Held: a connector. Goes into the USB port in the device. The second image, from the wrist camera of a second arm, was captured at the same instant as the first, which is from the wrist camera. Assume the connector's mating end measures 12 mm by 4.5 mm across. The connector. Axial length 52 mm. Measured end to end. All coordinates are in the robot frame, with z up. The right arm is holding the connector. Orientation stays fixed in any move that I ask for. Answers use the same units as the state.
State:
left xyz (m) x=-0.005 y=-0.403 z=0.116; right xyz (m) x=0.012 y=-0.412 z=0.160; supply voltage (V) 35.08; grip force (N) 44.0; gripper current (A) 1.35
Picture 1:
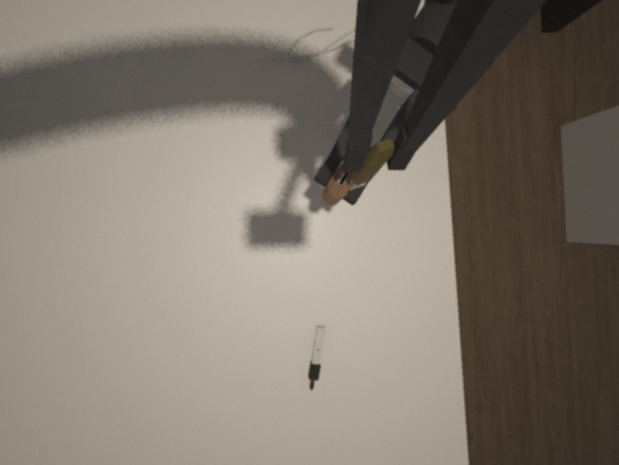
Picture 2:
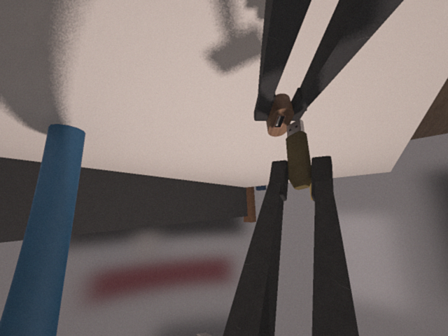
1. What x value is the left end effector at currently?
-0.005 m

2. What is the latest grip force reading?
44.0 N
